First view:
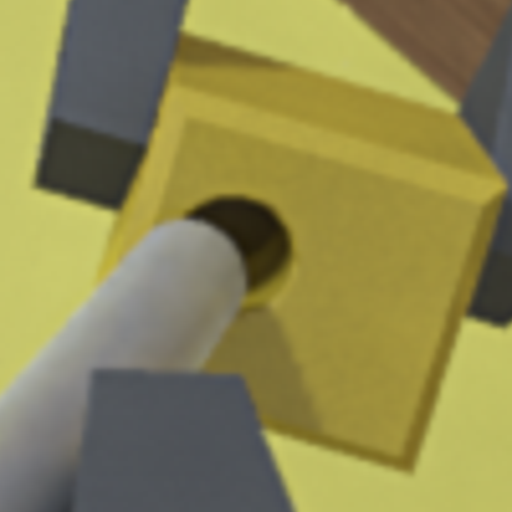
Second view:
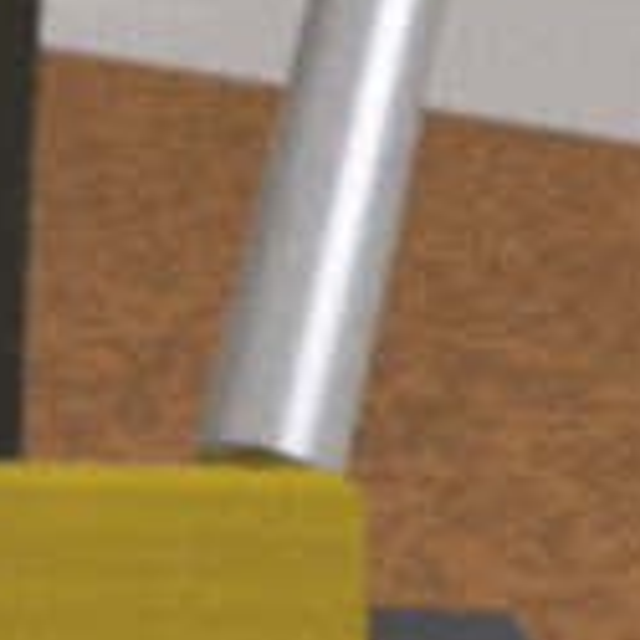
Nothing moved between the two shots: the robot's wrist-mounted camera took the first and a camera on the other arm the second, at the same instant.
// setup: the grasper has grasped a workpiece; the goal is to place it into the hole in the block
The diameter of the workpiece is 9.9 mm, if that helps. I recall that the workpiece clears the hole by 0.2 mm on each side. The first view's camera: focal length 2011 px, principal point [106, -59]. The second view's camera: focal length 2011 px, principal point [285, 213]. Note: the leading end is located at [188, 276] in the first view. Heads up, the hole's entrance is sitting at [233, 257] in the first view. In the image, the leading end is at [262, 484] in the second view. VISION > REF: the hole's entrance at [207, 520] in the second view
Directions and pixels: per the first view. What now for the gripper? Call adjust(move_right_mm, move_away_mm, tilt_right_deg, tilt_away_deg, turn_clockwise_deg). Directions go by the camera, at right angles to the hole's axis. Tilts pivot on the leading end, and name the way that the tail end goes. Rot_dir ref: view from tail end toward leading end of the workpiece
adjust(3.9, -0.6, 12, 1, 0)
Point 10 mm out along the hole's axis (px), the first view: [236, 289]
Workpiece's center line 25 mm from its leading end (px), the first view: [120, 365]
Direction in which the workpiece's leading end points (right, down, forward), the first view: [0.24, -0.10, 0.97]
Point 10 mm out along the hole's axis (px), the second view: [212, 371]
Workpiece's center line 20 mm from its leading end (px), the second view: [325, 218]
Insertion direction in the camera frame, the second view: [-0.01, 0.90, -0.43]
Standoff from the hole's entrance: 3.0 mm
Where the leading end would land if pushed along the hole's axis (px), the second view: [261, 529]
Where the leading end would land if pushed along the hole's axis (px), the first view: [188, 266]
